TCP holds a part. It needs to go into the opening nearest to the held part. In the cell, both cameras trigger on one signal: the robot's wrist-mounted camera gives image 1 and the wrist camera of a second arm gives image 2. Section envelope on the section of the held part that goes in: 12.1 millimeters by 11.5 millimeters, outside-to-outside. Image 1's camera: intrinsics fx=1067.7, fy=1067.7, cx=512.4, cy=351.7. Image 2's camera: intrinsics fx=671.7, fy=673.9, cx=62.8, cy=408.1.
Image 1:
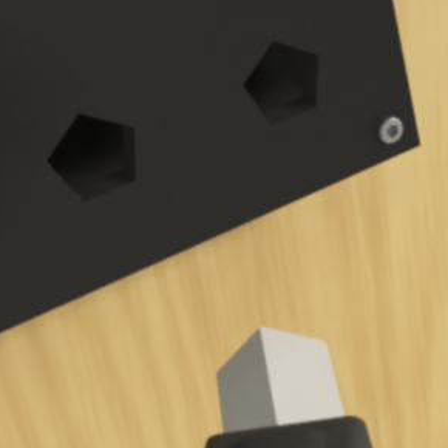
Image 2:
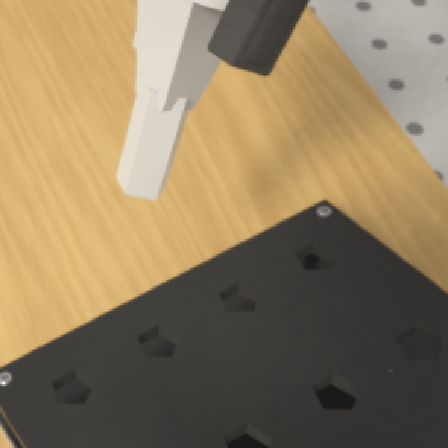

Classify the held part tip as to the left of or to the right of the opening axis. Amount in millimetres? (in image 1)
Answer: 1.2 mm right

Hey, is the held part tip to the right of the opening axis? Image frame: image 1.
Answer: yes

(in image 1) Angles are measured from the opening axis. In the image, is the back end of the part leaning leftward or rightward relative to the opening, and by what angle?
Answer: Leftward, 19.8°

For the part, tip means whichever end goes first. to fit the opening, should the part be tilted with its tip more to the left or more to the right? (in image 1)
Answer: left

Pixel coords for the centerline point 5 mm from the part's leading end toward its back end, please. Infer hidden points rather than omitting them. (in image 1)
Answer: (281, 397)

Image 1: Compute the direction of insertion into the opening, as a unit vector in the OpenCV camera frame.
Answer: [-0.59, -0.45, 0.67]

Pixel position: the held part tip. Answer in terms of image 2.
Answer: (140, 187)

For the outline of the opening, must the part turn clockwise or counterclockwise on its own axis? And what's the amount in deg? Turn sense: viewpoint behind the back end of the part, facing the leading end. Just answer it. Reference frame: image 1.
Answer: 1.1° clockwise

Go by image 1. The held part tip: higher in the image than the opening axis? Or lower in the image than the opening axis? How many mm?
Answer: 7.0 mm lower

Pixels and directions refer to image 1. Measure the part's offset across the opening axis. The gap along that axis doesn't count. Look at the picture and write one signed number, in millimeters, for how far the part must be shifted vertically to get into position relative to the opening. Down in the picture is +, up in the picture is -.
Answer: -7.0 mm

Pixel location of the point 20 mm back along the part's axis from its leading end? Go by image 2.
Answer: (164, 102)

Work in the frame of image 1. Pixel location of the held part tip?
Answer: (275, 368)

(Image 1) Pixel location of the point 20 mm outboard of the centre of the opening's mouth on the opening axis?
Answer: (149, 210)

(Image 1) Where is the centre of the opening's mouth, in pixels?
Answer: (96, 157)

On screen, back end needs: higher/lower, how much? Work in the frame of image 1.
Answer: Higher, 4.4°

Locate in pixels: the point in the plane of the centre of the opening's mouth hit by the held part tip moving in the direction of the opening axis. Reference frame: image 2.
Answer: (144, 326)

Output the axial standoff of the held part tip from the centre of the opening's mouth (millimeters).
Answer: 50.8

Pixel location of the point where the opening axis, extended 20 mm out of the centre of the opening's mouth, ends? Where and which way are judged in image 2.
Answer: (158, 295)

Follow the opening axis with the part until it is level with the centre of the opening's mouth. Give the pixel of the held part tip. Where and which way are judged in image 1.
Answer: (115, 201)

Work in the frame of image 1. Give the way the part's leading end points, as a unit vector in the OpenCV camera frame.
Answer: [-0.28, -0.60, 0.75]

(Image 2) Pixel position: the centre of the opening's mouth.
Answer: (158, 341)
